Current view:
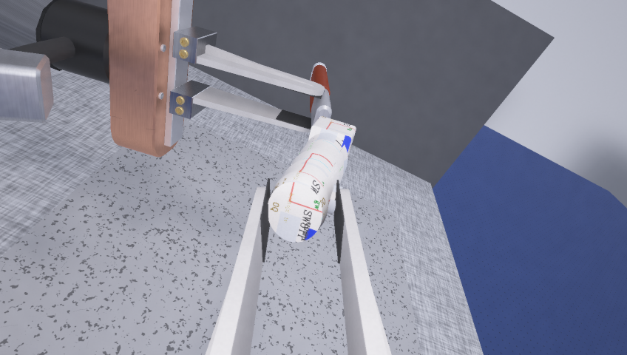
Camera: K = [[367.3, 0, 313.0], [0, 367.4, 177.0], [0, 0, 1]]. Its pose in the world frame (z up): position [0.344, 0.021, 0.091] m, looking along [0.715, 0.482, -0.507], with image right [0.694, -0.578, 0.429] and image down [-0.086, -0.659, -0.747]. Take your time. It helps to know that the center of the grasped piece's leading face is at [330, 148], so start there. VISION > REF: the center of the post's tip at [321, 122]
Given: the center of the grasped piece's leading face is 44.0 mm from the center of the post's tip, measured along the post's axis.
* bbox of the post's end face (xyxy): [314, 109, 328, 135]
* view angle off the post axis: 22°
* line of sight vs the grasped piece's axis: 24°
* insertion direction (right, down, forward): [-0.01, -0.51, 0.86]
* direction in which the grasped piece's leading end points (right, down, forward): [0.25, -0.43, 0.87]
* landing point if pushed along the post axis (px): [327, 120]
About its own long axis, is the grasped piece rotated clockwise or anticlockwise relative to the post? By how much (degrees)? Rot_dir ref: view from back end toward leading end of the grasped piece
2° anticlockwise
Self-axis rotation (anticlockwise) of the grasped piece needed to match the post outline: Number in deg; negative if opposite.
-2
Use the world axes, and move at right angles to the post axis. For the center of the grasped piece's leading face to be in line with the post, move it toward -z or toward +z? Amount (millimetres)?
3 mm -z
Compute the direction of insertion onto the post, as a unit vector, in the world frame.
[0.65, 0.76, -0.06]
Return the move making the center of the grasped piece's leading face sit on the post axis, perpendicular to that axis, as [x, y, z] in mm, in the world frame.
[-2.3, 1.7, -3.2]
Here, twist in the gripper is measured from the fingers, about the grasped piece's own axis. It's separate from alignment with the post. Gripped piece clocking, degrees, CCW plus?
-11°
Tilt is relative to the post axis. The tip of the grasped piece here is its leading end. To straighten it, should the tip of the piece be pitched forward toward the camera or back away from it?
The tip should be pitched forward toward the camera.
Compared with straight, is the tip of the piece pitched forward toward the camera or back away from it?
The tip is pitched back away from the camera.
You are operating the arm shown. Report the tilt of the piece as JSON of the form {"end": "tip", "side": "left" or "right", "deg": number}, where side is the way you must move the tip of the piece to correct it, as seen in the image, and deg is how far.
{"end": "tip", "side": "left", "deg": 14}
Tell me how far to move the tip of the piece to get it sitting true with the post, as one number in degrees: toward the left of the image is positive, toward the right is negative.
14°
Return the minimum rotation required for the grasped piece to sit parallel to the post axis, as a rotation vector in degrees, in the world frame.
[-2, 3, 15]
